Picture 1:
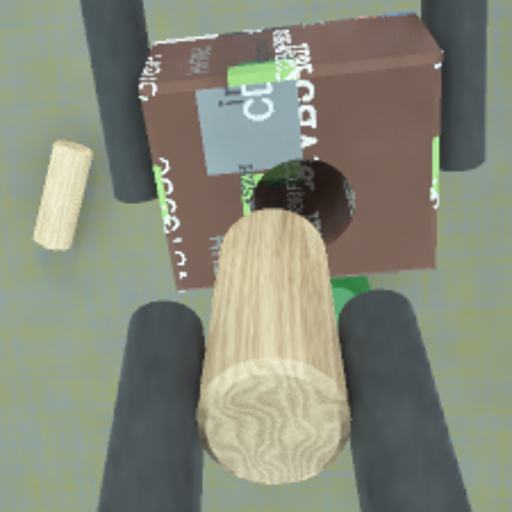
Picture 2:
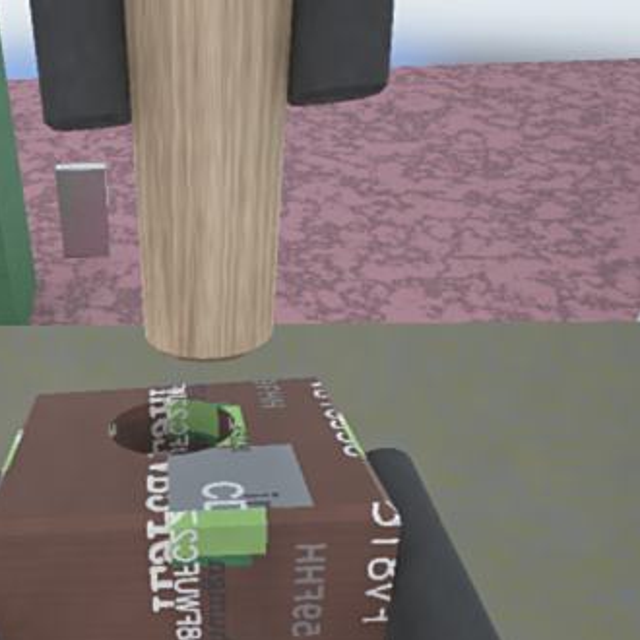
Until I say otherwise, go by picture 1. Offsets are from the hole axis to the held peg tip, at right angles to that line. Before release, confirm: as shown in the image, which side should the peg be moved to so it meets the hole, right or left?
Right

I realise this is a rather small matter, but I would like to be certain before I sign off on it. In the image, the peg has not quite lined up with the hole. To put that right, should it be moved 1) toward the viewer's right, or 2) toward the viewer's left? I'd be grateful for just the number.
1

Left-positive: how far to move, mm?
-6.8 mm

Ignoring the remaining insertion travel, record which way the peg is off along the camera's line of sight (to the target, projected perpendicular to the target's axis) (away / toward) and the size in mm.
Away, 2.2 mm

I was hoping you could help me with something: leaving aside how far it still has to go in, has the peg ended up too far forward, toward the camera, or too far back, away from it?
back

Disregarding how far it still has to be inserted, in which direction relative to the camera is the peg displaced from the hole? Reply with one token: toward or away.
away

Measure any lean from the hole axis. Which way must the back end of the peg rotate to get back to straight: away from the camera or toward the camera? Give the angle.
Away from the camera, 7°

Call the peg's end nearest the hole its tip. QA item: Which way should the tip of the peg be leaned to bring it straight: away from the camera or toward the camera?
The tip should be leaned 7° toward the camera.
